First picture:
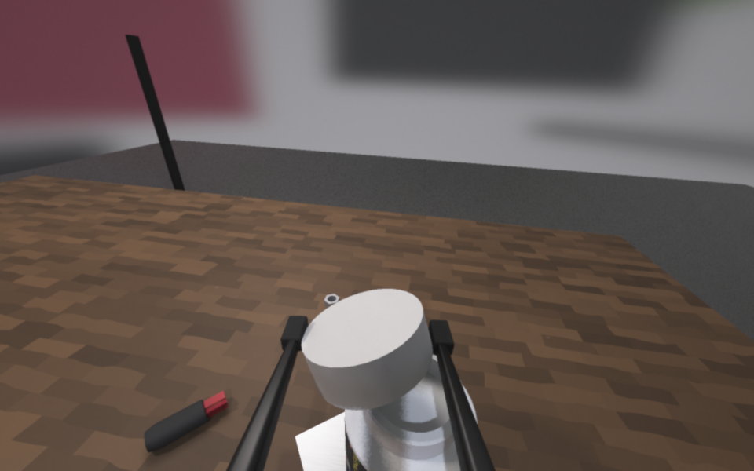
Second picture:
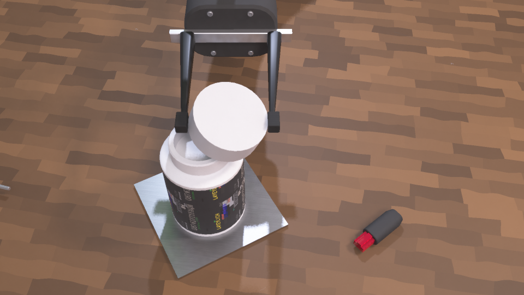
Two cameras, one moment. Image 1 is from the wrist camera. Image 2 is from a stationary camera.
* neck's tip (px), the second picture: (199, 139)

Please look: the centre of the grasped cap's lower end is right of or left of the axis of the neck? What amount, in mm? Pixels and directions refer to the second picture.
right, 20.2 mm

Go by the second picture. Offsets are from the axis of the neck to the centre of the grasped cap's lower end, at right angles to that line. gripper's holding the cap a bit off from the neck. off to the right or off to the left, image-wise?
to the right
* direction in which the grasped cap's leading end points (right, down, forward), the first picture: [0.26, 0.93, 0.26]

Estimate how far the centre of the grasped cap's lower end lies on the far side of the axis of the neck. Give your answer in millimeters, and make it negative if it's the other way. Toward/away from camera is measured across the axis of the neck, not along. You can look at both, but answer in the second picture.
-5.3

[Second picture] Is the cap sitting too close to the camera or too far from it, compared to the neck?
Too close
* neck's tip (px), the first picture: (413, 386)
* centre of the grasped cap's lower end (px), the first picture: (373, 357)
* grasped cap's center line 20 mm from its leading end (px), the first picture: (362, 322)
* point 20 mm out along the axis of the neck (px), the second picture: (197, 123)
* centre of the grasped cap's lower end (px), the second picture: (224, 127)
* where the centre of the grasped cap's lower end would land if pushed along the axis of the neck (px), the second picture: (225, 142)
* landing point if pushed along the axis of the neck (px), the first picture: (372, 380)

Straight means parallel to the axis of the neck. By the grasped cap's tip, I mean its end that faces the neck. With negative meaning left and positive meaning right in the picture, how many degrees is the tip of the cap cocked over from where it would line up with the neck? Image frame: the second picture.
-16°

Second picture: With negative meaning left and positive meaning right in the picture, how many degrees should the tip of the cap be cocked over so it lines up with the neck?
16°

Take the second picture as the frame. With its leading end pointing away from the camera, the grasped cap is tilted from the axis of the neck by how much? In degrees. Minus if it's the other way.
15

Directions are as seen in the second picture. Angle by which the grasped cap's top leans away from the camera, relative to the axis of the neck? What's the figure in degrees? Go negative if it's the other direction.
-15
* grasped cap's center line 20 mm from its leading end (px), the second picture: (231, 116)
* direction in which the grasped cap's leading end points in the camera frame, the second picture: [-0.31, 0.40, 0.86]
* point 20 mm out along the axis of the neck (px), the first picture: (417, 360)

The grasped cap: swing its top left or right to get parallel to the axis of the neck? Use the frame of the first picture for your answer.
right

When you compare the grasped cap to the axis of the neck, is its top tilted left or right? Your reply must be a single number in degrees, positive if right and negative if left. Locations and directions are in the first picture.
-19
